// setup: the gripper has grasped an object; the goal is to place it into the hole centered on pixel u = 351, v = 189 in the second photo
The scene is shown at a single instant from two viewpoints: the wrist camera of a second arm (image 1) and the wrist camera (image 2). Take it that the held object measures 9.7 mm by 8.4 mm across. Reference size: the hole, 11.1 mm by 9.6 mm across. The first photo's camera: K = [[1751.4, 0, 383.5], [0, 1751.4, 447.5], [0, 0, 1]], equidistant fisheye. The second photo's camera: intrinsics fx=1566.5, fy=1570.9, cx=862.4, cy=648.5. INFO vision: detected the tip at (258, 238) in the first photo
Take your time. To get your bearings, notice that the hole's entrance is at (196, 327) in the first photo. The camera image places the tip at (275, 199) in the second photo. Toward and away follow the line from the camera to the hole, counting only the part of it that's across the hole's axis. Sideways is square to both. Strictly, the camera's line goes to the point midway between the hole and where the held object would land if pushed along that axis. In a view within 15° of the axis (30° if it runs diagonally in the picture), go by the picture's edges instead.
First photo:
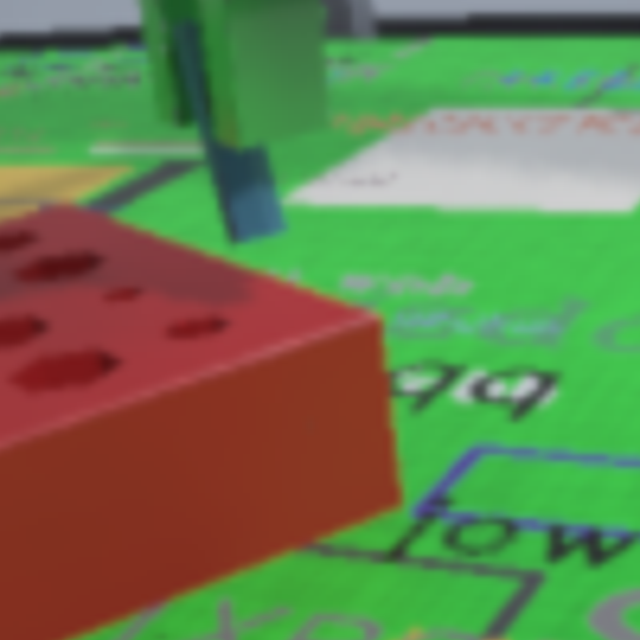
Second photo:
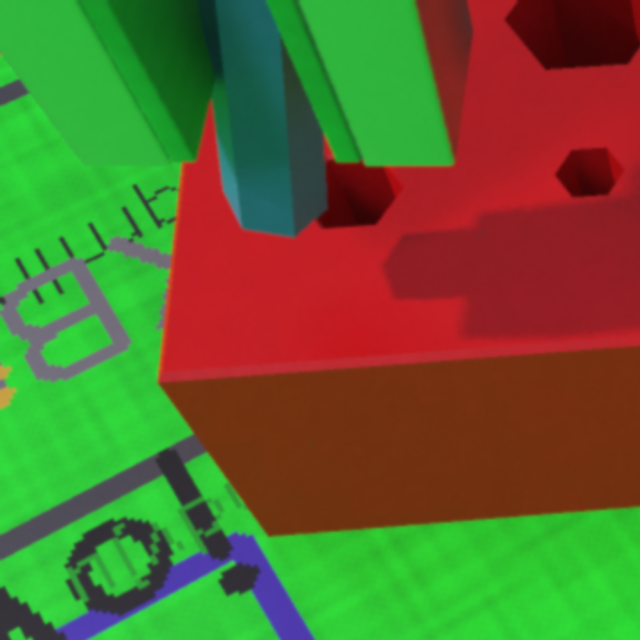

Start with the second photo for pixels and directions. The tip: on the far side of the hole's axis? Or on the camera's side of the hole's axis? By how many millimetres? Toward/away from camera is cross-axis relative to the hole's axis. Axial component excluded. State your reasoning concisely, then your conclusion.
The second photo: tip at (275, 199), hole at (351, 189)
The first photo: tip at (258, 238), hole at (196, 327)
Let g be the gap along the axis, d the offset away from the second photo's camera, and s the offset to the right in the second photo
s ≈ -7.4 mm
In the second photo it looks 1.5 mm out along the axis: 0.69 g + 0.72 d + 0.02 s = 1.5
In the first photo it looks 12.3 mm out along the axis: 0.95 g - 0.24 d + 0.21 s = 12.3
Solving: g = 12.2 mm, d = -9.4 mm
Answer: Camera's side, 9.4 mm
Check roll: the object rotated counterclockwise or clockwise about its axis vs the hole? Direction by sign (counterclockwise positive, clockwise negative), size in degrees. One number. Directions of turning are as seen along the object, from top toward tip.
-5
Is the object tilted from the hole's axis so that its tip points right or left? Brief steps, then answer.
Tip at (275, 199)
20 mm back along its center line: (262, 48)
If it were straight, that would be at (197, 44)
The difference has a component of 57.4 px right
At about 11.72 px/mm, that's 57.4 / 11.72 = 4.9 mm
Its top leans asin(4.9 / 20) = 14° that way, so its tip points left
Answer: Left
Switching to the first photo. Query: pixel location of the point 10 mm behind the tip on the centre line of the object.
(242, 177)
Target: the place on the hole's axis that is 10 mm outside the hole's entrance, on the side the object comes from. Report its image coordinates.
(186, 267)
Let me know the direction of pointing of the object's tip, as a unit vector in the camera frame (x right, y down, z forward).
[0.25, 0.95, 0.17]
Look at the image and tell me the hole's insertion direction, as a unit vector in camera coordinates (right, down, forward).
[0.11, 0.91, 0.40]
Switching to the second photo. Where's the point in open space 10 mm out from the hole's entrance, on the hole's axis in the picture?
(322, 123)
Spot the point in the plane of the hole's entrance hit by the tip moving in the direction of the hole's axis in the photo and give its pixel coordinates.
(314, 277)
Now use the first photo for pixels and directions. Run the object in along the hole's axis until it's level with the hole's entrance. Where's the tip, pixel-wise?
(268, 311)
